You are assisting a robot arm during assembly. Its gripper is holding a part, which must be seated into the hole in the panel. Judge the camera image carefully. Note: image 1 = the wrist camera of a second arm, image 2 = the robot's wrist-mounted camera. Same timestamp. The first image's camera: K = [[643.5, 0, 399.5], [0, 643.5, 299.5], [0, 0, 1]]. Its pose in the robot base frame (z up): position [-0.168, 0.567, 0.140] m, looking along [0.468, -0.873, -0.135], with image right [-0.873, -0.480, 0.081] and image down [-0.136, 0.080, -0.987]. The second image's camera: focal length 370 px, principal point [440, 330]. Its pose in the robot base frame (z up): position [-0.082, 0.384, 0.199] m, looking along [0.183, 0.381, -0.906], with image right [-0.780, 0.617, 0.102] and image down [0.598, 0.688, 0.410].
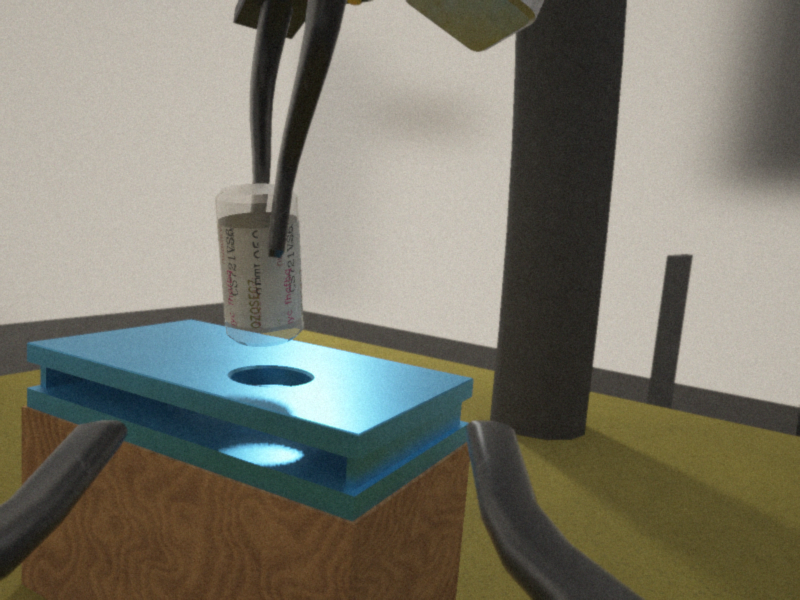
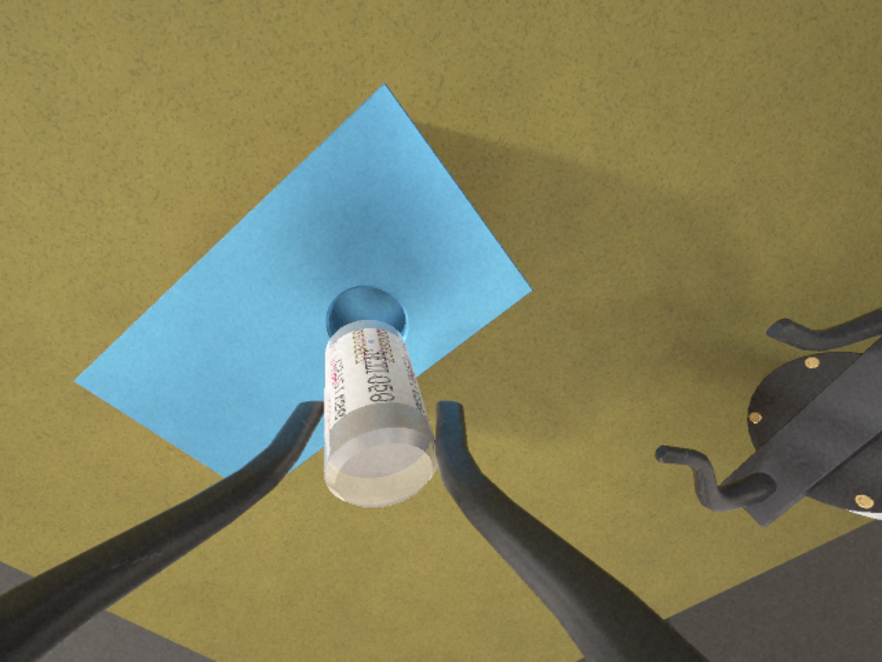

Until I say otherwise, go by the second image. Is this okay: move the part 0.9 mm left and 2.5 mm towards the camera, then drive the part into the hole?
Not yet. Tilt the part's back end 10° left and 6° towards the camera, pivoting on its leading end. Then make that move, and guide it straight in.
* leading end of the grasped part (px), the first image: [265, 334]
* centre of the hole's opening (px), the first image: [271, 375]
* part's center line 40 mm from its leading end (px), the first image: [257, 204]
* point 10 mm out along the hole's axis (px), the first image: [273, 343]
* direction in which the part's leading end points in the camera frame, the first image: [-0.01, 0.95, 0.33]
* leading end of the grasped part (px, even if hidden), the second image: [366, 350]
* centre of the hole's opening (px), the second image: [367, 324]
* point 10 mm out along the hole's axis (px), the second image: [365, 337]
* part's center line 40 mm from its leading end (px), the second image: [382, 459]
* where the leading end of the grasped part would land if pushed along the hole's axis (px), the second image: [369, 332]
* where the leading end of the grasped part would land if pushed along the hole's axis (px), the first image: [263, 375]
